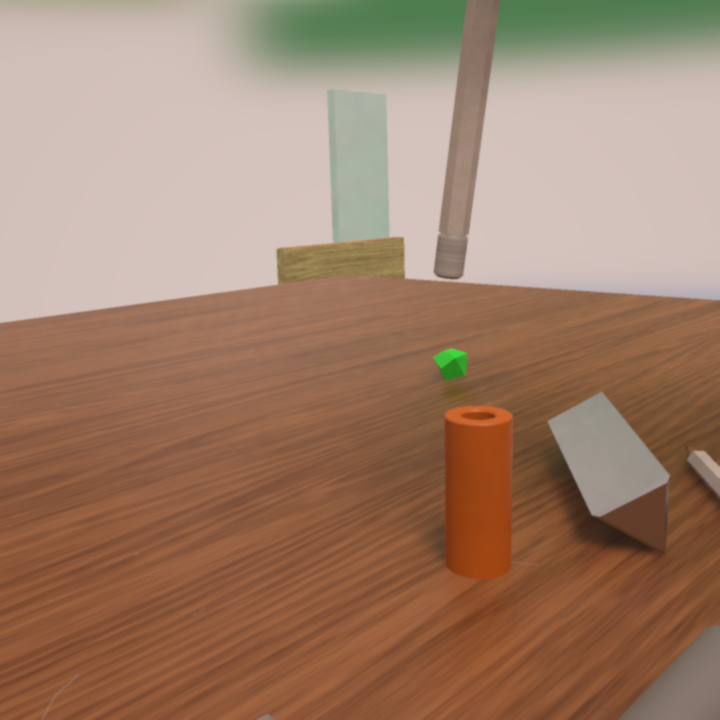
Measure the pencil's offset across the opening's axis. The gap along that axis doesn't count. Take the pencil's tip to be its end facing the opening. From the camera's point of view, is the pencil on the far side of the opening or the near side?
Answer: The near side

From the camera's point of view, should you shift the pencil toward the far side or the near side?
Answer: The far side

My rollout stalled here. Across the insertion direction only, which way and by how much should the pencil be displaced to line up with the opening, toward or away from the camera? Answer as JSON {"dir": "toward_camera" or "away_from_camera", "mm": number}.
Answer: {"dir": "away_from_camera", "mm": 4.5}

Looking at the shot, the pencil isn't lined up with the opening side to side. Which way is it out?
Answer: Left

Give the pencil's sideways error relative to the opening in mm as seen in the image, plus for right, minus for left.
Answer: -9.3 mm

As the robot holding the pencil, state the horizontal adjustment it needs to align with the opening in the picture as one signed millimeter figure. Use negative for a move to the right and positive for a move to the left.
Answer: -9.3 mm

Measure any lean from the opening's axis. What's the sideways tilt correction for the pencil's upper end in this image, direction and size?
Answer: Left, 8°

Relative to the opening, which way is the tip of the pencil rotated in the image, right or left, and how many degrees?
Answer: Left, 8 degrees

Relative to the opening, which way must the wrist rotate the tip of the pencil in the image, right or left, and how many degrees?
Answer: Right, 8 degrees

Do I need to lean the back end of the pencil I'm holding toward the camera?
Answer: No.

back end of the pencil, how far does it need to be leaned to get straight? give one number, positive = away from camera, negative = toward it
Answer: +4°
